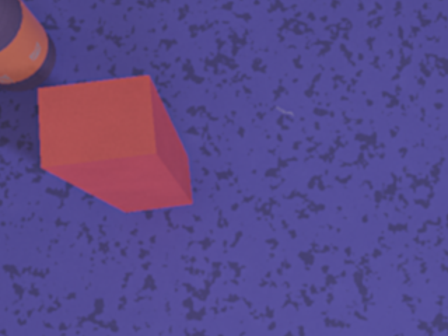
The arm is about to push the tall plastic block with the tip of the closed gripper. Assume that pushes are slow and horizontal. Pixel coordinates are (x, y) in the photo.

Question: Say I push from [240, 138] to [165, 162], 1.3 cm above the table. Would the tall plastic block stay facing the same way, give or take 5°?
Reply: No

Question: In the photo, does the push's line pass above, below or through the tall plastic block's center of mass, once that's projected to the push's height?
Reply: Above it

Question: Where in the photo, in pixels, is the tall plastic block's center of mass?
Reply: [134, 160]

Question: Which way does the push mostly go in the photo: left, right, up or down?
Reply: left
